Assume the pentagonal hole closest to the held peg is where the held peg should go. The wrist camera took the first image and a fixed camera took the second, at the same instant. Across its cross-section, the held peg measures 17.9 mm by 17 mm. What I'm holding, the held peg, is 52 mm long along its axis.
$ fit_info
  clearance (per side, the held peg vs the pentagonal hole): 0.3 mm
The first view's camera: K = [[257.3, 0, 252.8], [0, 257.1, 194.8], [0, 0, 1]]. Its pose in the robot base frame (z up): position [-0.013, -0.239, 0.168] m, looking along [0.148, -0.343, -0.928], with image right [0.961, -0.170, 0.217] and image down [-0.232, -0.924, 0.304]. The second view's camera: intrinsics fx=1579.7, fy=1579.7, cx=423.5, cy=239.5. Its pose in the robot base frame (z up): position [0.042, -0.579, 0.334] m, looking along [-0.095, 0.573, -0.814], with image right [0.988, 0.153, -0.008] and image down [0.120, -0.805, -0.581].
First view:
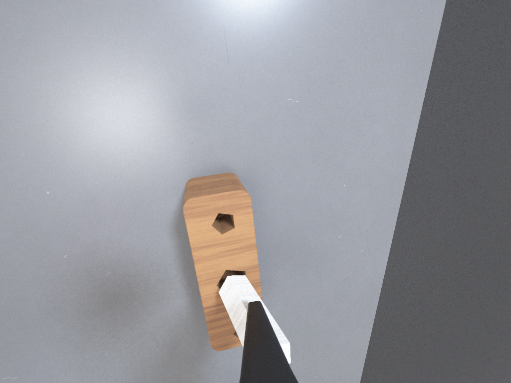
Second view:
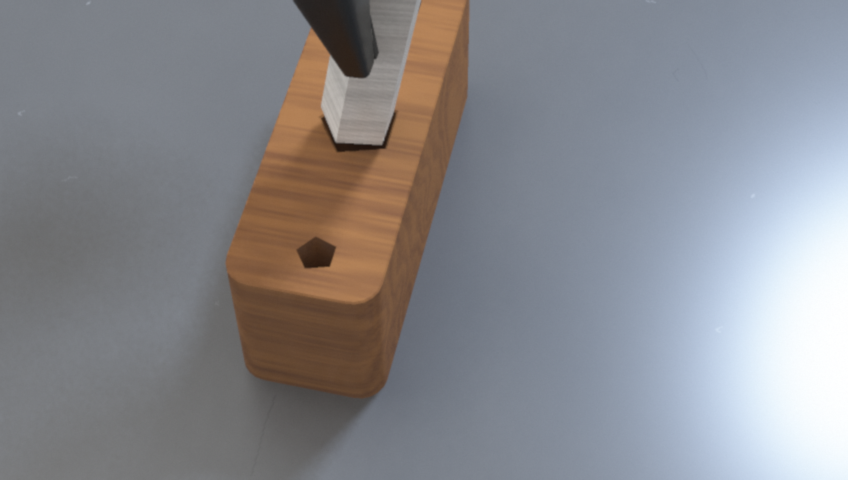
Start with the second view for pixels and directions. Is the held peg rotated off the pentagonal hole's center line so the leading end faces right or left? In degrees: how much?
left, 10 degrees
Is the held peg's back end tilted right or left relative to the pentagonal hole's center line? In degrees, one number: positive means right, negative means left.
10
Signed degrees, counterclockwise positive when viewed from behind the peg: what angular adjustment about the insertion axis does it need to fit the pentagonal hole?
+2
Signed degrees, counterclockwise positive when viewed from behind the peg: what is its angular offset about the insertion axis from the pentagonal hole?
-2
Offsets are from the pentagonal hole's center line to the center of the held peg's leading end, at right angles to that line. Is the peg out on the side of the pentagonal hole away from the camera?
No
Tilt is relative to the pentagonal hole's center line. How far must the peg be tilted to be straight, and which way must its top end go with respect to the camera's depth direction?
3 degrees, top end away from the camera
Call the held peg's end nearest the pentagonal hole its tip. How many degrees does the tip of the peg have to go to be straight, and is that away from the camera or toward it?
3°, toward the camera
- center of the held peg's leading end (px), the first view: (234, 287)
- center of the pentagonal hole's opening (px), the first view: (233, 282)
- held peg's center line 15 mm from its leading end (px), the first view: (242, 303)
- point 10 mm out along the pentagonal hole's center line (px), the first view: (235, 293)
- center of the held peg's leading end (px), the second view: (357, 118)
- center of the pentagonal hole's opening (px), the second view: (359, 124)
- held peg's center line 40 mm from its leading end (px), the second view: (381, 7)
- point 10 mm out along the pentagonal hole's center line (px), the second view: (357, 97)
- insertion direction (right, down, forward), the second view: [0.01, 0.58, 0.81]
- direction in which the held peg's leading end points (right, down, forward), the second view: [-0.17, 0.54, 0.82]
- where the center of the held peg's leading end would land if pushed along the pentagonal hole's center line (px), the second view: (358, 126)
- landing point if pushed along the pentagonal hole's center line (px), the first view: (233, 283)
